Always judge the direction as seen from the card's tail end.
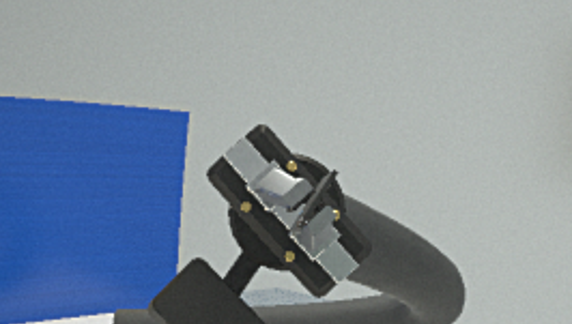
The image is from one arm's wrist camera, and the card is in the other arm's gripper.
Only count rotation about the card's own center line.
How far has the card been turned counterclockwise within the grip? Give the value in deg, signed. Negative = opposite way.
-15
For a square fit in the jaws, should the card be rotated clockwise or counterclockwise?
Counterclockwise
